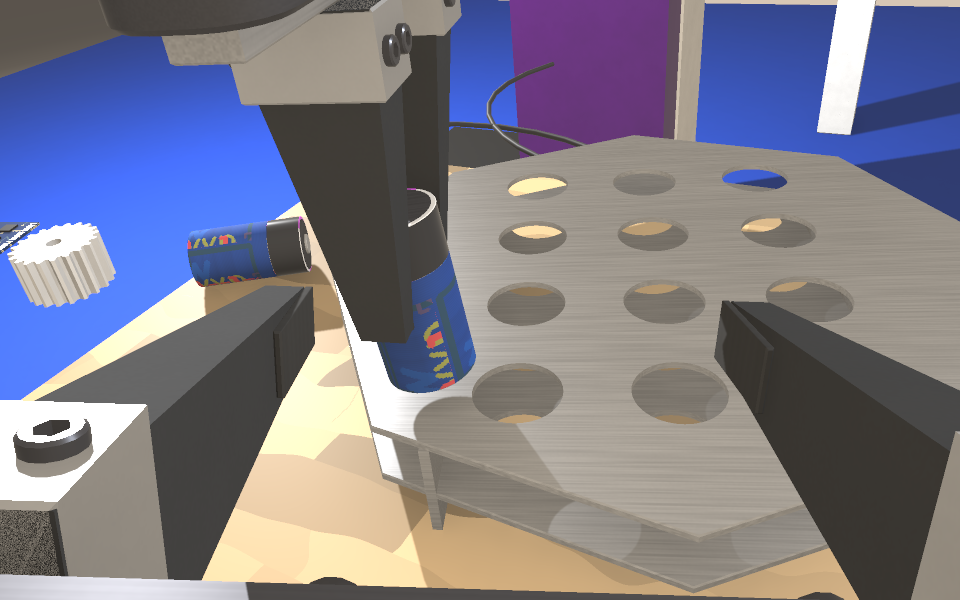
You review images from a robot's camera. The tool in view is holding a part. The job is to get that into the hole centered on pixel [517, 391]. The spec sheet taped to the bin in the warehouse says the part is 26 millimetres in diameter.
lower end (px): (432, 364)
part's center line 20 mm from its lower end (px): (415, 307)
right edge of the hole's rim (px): (562, 385)
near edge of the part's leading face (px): (433, 392)
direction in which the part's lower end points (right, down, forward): [0.20, 0.83, 0.53]
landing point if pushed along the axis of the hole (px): (435, 387)
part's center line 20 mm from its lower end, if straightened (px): (422, 307)

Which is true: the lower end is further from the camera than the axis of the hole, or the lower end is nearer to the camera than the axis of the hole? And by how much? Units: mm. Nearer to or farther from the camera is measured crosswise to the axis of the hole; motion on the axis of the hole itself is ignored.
further, 6 mm

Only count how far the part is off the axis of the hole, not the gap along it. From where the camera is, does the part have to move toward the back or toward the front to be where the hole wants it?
front

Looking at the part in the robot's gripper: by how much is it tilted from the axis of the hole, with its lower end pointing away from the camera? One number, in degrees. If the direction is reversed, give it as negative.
-2

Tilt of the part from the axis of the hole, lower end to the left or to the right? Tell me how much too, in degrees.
right, 6°

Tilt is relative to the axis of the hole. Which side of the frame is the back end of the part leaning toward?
Left
